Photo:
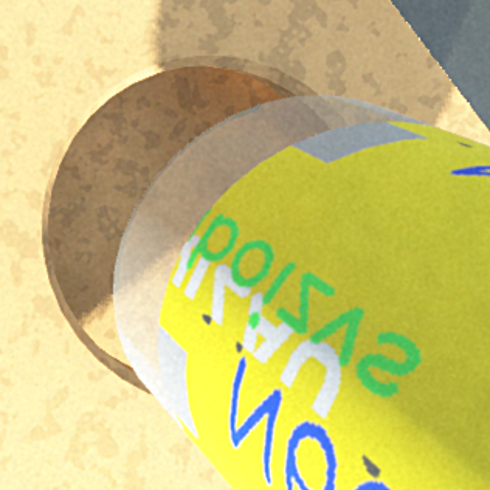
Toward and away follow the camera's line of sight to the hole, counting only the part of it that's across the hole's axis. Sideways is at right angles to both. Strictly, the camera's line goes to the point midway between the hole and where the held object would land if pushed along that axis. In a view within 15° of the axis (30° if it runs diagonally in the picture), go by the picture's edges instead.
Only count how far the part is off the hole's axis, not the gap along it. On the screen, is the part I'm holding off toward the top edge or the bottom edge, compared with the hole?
bottom

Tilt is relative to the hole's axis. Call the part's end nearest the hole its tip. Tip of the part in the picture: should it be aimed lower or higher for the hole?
lower

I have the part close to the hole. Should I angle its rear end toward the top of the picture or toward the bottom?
Top

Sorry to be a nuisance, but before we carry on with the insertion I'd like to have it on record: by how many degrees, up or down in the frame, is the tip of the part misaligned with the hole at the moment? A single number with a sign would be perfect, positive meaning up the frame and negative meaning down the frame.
+10.7°

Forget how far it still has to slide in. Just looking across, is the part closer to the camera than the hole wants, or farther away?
farther away

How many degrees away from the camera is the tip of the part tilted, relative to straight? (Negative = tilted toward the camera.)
-6.9°

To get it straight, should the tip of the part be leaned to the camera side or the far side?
Lean it 6.9° to the far side.

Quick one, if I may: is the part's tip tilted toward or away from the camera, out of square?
Toward
